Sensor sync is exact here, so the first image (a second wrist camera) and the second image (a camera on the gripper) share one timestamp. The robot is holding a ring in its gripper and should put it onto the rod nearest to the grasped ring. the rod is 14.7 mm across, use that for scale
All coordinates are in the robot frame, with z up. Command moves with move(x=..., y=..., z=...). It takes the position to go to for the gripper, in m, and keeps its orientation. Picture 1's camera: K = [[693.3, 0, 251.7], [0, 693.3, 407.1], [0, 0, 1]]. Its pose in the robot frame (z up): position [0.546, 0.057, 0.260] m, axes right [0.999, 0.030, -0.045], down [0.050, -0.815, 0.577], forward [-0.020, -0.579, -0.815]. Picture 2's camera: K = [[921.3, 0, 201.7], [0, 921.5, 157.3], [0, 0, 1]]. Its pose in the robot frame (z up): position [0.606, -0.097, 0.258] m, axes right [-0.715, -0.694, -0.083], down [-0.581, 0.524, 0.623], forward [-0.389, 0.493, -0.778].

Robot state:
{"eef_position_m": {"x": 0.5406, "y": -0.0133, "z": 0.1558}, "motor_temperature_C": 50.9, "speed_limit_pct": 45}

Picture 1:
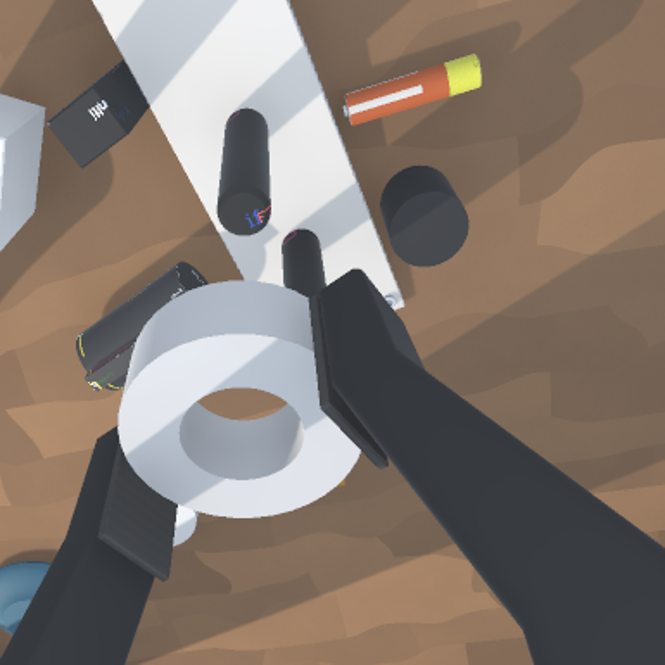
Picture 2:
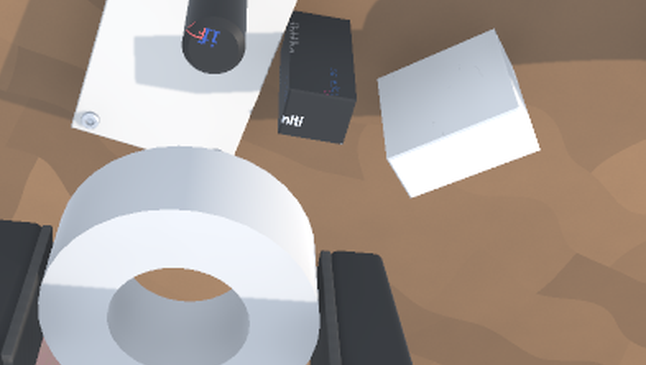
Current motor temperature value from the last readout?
50.9 C
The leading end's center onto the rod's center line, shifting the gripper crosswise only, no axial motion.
move(x=0.5397, y=-0.0141, z=0.1558)
